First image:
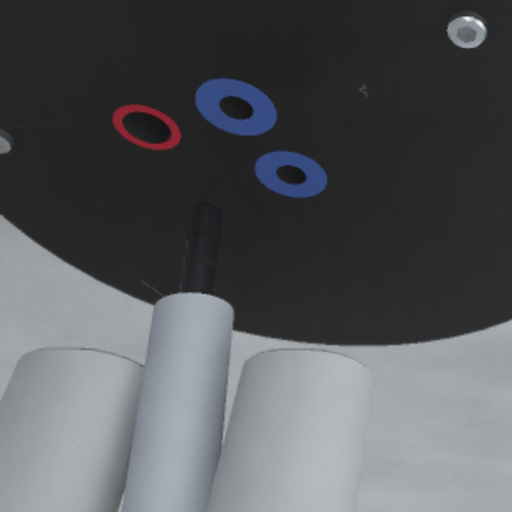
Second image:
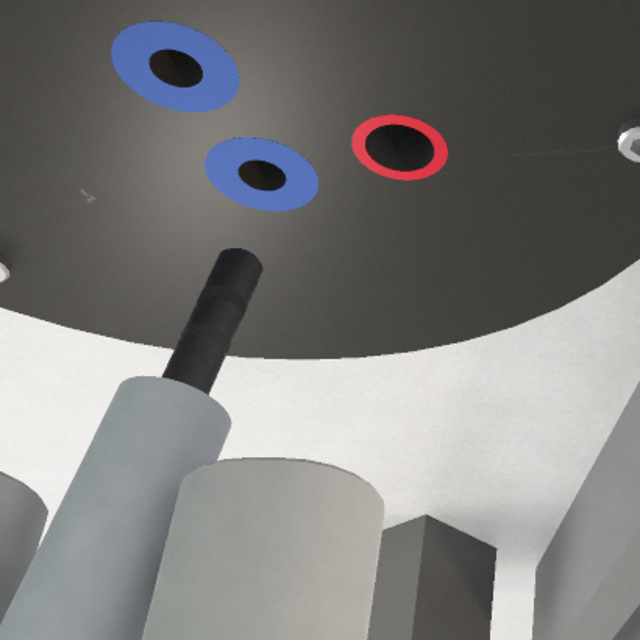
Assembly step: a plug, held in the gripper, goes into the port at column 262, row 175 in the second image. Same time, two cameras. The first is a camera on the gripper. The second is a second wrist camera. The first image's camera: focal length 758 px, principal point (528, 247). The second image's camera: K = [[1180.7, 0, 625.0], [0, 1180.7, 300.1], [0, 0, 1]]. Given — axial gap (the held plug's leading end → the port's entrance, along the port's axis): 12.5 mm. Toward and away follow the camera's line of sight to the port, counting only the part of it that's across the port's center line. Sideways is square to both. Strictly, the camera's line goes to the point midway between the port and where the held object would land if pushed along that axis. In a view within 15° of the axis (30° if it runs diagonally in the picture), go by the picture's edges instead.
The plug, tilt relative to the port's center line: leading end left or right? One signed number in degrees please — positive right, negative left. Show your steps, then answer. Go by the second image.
Leading end at (243, 258)
20 mm back along its center line: (141, 482)
If it were straight, that would be at (185, 490)
The difference has a component of 45.0 px left
At about 15.56 px/mm, that's 45.0 / 15.56 = 2.9 mm
Its tail end leans asin(2.9 / 20) = 8° that way, so its leading end points right
=> 8
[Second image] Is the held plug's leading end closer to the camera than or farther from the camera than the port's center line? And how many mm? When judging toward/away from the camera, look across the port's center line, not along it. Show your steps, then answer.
The second image: leading end at (243, 258), port at (262, 175)
The first image: leading end at (207, 208), port at (236, 108)
Let g be the gap along the axis, d the offset away from the second image's camera, and s the offset to the right in the second image
s ≈ 0.1 mm
In the second image it looks 6.6 mm out along the axis: 0.78 g + 0.63 d = 6.6
In the first image it looks 12.5 mm out along the axis: 0.74 g - 0.66 d + 0.07 s = 12.5
Solving: g = 12.5 mm, d = -5.0 mm
=> 5.0 mm closer
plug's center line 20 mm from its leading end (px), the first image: (188, 361)
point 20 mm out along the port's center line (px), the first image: (193, 238)
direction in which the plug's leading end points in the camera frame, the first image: [-0.13, -0.83, 0.54]
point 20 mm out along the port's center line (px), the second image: (213, 369)
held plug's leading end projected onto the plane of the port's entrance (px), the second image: (272, 140)
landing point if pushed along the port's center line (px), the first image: (231, 132)
